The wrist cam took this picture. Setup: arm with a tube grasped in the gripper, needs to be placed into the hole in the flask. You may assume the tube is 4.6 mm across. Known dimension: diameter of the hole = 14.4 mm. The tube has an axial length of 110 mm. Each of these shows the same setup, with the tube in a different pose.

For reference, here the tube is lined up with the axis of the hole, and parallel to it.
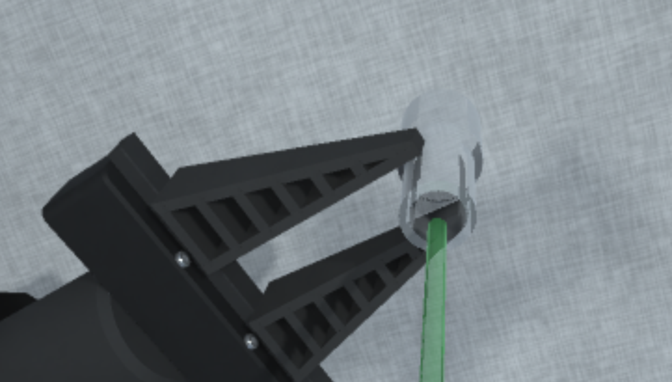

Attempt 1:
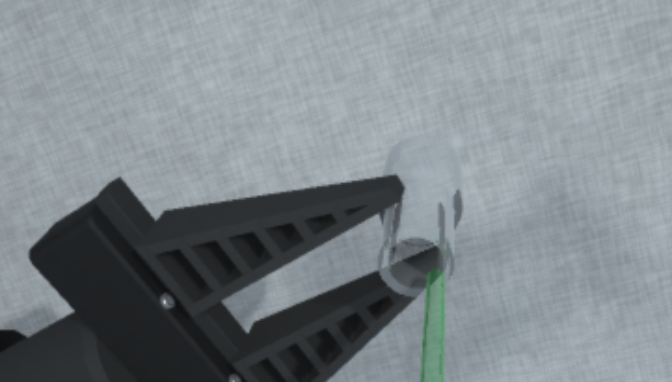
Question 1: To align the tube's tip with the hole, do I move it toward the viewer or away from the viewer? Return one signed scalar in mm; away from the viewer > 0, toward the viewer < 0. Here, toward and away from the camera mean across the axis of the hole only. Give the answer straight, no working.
-2.8
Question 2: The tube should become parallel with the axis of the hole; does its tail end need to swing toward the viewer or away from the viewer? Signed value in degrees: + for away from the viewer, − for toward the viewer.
7
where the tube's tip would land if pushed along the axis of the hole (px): (436, 274)
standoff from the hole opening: 2.0 mm
